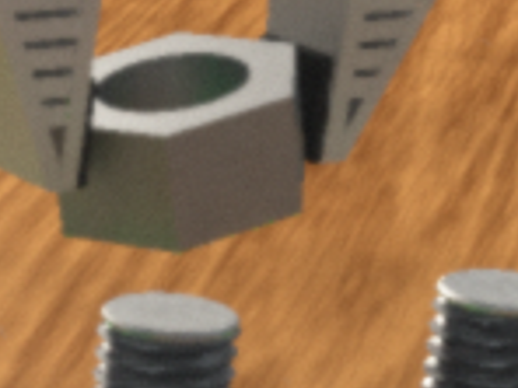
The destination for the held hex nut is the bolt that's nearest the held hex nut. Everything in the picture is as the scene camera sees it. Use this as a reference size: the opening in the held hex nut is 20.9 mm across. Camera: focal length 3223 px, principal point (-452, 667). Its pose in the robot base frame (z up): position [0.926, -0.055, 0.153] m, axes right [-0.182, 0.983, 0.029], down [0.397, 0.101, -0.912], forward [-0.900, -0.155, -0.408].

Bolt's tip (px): (171, 312)
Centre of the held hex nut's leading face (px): (184, 198)
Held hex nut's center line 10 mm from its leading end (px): (177, 130)
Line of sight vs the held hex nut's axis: 67 degrees
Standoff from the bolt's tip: 16.5 mm
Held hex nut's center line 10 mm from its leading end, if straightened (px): (192, 126)
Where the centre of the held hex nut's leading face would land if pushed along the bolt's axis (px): (171, 312)

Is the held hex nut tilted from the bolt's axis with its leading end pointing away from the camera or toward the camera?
Away

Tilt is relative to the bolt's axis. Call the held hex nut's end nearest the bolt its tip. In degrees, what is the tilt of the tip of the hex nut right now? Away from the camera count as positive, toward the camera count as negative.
+9°

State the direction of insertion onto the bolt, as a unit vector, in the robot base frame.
[0.00, 0.00, -1.00]

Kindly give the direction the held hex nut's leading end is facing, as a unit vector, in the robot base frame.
[-0.14, 0.20, -0.97]
